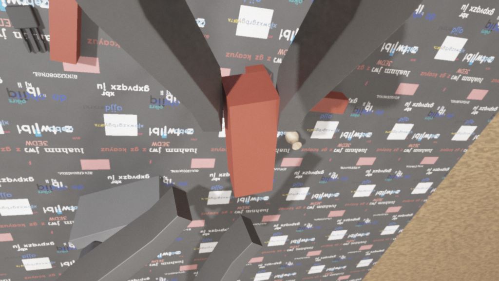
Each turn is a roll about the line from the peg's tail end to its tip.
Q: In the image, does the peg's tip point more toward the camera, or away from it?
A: Away

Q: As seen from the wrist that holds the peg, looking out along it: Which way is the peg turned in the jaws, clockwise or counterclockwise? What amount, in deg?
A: 13° counterclockwise
